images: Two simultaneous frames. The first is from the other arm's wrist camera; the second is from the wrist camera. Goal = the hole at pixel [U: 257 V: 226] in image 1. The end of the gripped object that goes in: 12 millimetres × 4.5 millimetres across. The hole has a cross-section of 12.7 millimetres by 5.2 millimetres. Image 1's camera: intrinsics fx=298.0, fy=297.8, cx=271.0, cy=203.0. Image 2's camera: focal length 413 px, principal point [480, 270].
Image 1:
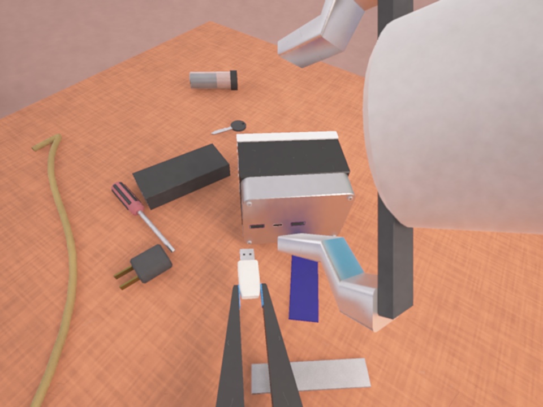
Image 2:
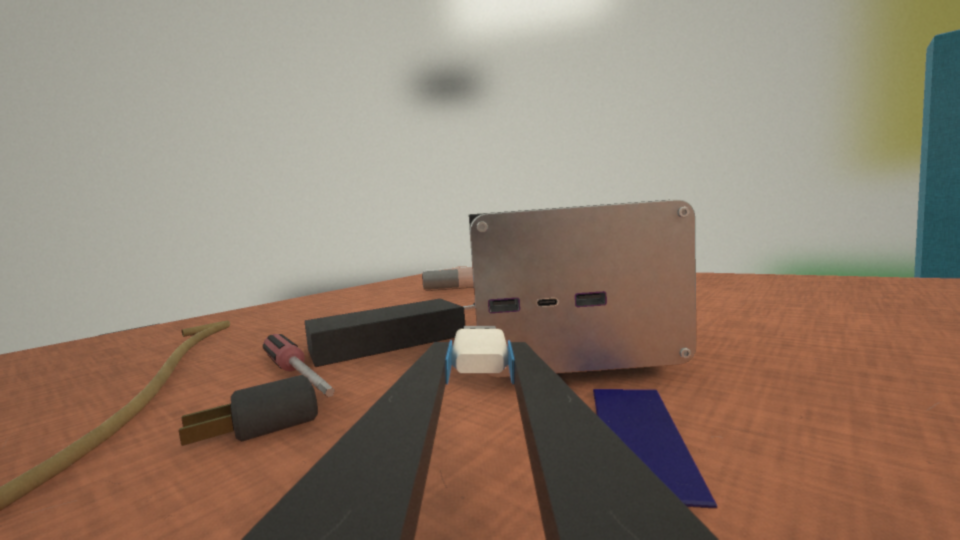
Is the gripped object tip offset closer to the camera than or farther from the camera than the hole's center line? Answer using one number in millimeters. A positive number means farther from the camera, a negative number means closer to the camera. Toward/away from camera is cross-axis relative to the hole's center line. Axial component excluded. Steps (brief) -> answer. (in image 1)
Image 1: leading end at [246, 250], hole at [257, 226]
Image 2: leading end at [479, 331], hole at [504, 305]
Let g be the gap along the axis, d the offset away from image 1's camera, and s the offset to the right in image 1
s ≈ -11.1 mm
In image 1 it looks 19.5 mm out along the axis: 0.84 g + 0.55 d + 0.01 s = 19.5
In image 2 it looks 7.1 mm out along the axis: 0.21 g + 0.97 d + 0.15 s = 7.1
Solving: g = 20.3 mm, d = 4.6 mm
Answer: 4.6
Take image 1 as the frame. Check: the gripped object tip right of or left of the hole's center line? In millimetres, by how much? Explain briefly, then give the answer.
Leading end at [246, 250], hole at [257, 226]
Gap along the axis ≈ 20.4 mm
Pushed straight in, it lands at [245, 230]
Its miss has a component of 12.3 px left
Scale that way ≈ 1.11 px/mm
Offset = 12.3 / 1.11 = 11.1 mm
Answer: 11.1 mm left
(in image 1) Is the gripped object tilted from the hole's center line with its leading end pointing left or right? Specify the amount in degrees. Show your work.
Leading end at [246, 250]
30 mm back along its center line: [249, 281]
If it were straight, that would be at [248, 282]
The difference has a component of 0.3 px right
At about 1.25 px/mm, that's 0.3 / 1.25 = 0.2 mm
Its rear end leans asin(0.2 / 30) = 0° that way
Answer: 0°
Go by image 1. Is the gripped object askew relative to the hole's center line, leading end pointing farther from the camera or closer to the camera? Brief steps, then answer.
If it were straight, the gripped object would be seen about 61° from end-on
It's seen about 58° from end-on
Its rear end leans 61 - 58 = 3° closer to the camera, so its leading end points farther from the camera
Answer: Farther
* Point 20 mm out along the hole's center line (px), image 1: [259, 245]
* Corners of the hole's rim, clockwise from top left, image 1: [250, 225], [264, 224], [264, 227], [250, 228]
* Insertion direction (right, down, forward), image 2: [0.00, -0.12, 0.99]
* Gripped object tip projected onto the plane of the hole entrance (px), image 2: [479, 318]
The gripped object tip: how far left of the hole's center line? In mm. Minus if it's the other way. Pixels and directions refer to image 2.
10.5
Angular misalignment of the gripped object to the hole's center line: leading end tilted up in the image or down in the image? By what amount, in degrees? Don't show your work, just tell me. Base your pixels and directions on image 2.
3° down
